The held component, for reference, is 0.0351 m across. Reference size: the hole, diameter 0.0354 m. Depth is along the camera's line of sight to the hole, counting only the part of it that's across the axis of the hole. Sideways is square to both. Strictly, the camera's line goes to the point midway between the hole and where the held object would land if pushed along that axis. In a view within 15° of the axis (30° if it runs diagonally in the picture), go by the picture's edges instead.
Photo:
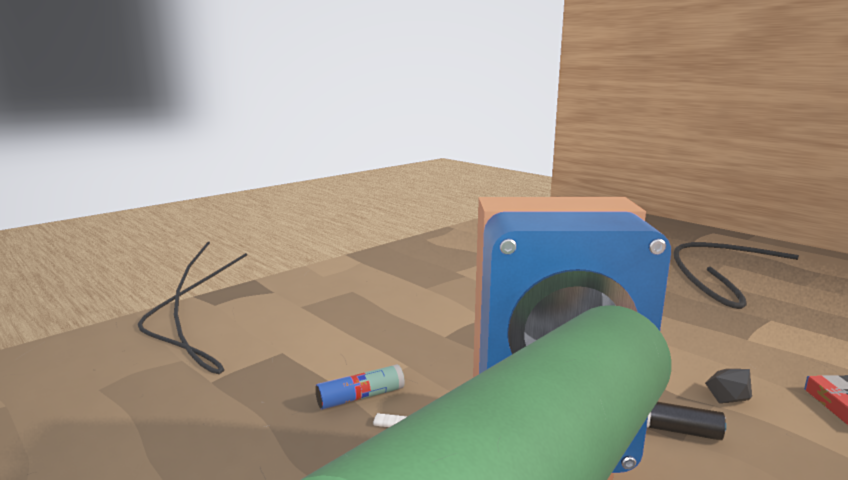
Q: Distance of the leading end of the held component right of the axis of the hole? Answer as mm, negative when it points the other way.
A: 7
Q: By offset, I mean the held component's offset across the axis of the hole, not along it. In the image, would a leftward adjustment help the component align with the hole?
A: Yes
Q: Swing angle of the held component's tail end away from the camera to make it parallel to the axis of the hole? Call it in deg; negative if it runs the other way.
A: 28.3
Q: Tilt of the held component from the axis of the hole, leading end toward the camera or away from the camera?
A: Away
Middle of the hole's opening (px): (573, 331)
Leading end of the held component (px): (614, 358)
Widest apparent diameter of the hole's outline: 99 px
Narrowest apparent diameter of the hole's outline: 87 px
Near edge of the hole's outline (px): (550, 293)
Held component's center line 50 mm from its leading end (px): (563, 406)
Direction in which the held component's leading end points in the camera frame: [0.54, -0.08, 0.84]
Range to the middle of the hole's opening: 21.7 cm
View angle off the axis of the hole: 30.2°
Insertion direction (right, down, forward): [0.00, -0.30, 0.95]
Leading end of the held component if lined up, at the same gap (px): (588, 359)
